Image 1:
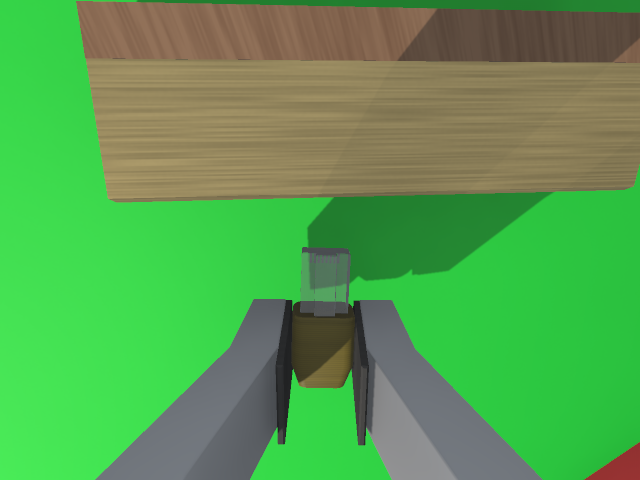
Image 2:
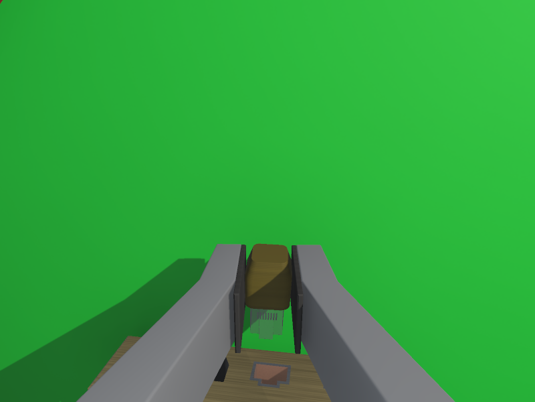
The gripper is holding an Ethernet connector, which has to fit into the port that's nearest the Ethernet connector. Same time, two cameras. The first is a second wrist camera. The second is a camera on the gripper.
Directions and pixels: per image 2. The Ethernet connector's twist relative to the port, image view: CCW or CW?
CCW
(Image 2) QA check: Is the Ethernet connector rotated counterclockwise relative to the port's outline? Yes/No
Yes
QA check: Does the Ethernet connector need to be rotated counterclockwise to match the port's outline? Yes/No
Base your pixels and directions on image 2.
No
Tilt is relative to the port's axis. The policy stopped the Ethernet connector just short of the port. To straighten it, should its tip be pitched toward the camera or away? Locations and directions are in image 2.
Its tip should be pitched toward the camera.
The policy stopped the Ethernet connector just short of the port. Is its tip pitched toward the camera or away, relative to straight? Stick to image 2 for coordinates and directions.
Its tip is pitched away from the camera.
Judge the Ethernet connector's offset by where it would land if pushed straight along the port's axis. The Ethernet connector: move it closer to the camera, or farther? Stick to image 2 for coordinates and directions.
Closer
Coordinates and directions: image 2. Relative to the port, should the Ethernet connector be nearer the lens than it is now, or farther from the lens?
Nearer
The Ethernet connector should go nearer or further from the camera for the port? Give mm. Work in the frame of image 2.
Nearer, 2 mm.
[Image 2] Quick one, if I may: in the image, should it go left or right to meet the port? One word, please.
right
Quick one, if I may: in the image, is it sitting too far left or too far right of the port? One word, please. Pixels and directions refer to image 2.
left
